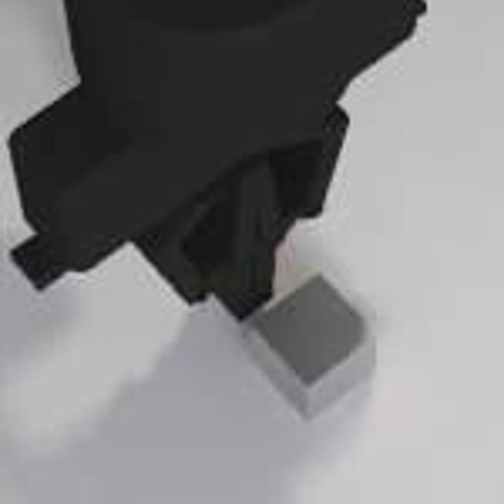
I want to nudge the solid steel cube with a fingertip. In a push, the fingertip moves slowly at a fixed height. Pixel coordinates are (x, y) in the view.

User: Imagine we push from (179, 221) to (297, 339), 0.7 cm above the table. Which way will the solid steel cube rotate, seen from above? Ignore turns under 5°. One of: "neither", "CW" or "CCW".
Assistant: neither
